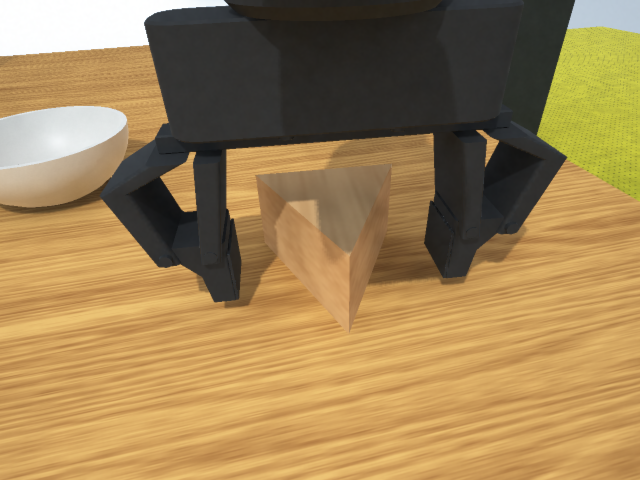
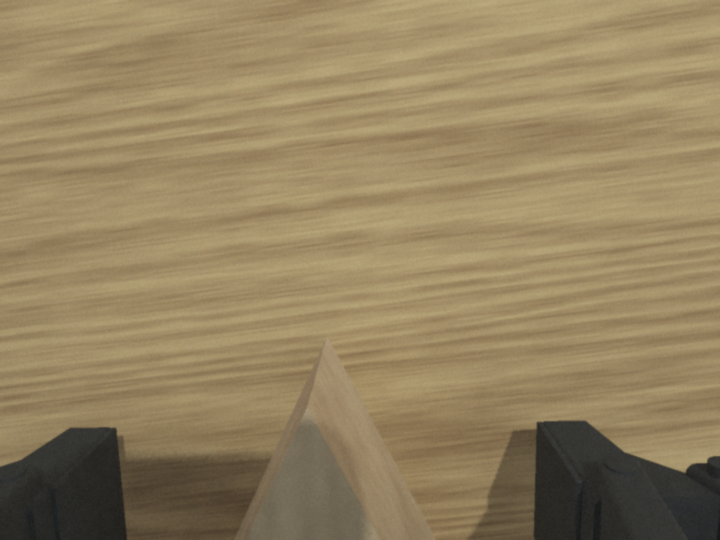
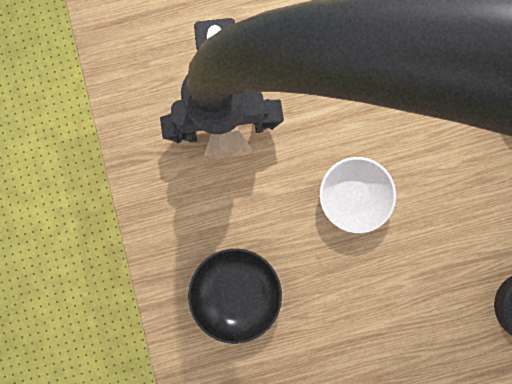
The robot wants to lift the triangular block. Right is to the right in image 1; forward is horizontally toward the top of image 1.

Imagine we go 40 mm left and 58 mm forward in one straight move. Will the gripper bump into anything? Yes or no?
Yes
